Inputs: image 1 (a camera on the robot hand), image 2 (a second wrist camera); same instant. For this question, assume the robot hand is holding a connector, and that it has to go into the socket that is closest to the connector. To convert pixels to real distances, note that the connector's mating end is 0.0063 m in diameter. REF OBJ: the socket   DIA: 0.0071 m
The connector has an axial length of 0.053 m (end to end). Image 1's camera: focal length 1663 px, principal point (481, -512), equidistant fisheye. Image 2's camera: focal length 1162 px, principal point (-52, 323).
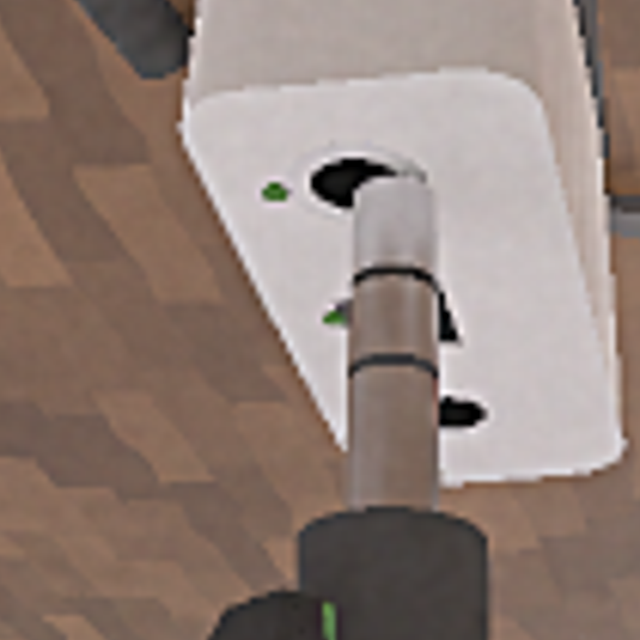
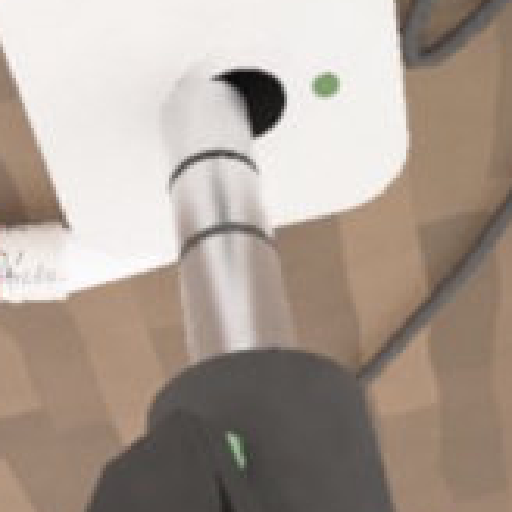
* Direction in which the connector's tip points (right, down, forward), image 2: [0.04, -0.73, 0.69]
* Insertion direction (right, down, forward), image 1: [-0.01, -0.51, 0.86]
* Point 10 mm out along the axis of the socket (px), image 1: (351, 294)
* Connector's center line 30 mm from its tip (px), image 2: (254, 419)
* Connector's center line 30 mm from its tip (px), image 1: (392, 544)
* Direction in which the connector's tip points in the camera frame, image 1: [-0.03, -0.50, 0.87]
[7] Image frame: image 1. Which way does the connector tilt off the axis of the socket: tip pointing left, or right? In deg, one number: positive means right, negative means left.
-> -1
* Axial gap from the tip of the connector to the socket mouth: 0.02 cm
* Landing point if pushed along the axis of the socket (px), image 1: (395, 188)
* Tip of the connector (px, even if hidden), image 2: (200, 108)
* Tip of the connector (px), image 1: (395, 190)
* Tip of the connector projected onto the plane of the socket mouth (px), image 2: (200, 106)
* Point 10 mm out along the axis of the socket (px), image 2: (260, 190)
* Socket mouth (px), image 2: (239, 106)
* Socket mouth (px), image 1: (356, 184)
